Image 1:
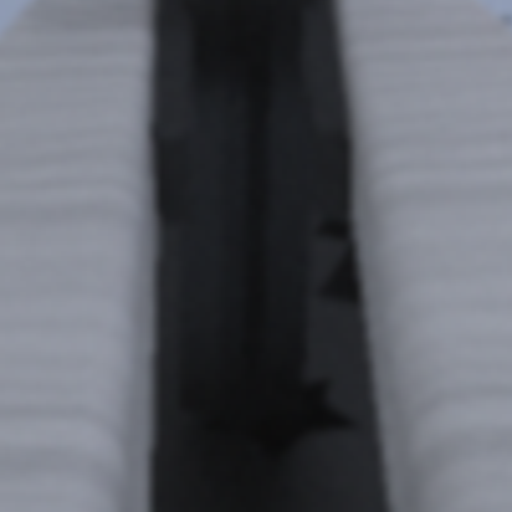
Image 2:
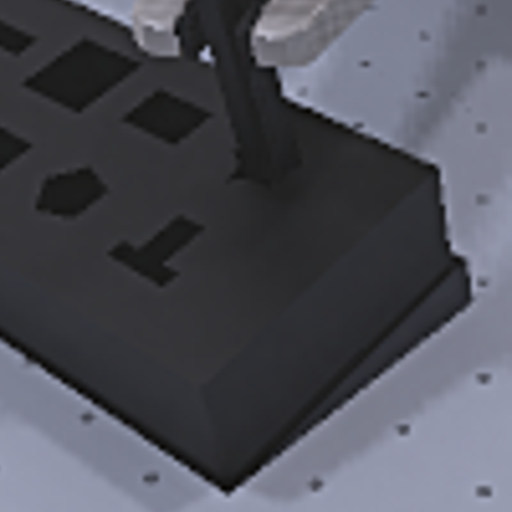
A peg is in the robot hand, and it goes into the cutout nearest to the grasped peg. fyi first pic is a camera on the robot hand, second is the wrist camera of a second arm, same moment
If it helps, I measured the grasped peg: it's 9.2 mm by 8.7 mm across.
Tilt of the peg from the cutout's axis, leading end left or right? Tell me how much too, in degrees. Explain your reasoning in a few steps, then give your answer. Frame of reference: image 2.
Leading end at (273, 167)
30 mm back along its center line: (230, 13)
If it were straight, that would be at (239, 17)
The difference has a component of 7.7 px left
At about 6.76 px/mm, that's 7.7 / 6.76 = 1.1 mm
Its tail end leans asin(1.1 / 30) = 2° that way, so its leading end points right
So: 2° right
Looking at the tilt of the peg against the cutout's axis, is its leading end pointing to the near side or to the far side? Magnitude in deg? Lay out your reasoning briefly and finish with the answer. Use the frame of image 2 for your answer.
If it were straight, the peg would be seen about 49° from end-on
It's seen about 52° from end-on
Its tail end leans 52 - 49 = 3° to the far side, so its leading end points to the near side
So: 3° to the near side
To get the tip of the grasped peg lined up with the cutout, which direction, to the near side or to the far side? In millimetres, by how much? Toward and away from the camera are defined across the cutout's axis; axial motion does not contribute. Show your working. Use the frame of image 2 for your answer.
Image 2: leading end at (273, 167), cutout at (260, 163)
Image 1: leading end at (242, 398), cutout at (278, 410)
Let g be the gap along the axis, d the offset away from image 2's camera, and s the offset to the right in image 2
s ≈ 1.8 mm
In image 2 it looks -1.1 mm out along the axis: 0.76 g + 0.65 d = -1.1
In image 1 it looks 1.0 mm out along the axis: 0.83 g - 0.49 d - 0.28 s = 1.0
Solving: g = 0.5 mm, d = -2.3 mm
So: 2.3 mm to the far side
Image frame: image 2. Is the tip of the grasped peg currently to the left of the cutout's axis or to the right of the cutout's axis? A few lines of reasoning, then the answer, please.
Leading end at (273, 167), cutout at (260, 163)
Gap along the axis ≈ 0.5 mm
Pushed straight in, it lands at (273, 169)
Its miss has a component of 11.1 px right
Scale that way ≈ 6.23 px/mm
Offset = 11.1 / 6.23 = 1.8 mm
So: right
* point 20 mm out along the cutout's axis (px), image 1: (267, 169)
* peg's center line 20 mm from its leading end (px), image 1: (247, 162)
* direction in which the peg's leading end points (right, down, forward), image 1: [0.00, 0.91, 0.42]
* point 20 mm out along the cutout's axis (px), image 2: (238, 66)
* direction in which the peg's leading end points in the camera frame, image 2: [0.20, 0.78, 0.59]
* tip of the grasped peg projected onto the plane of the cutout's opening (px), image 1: (242, 404)
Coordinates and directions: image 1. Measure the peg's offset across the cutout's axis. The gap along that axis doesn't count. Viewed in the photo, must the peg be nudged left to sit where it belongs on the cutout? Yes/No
No
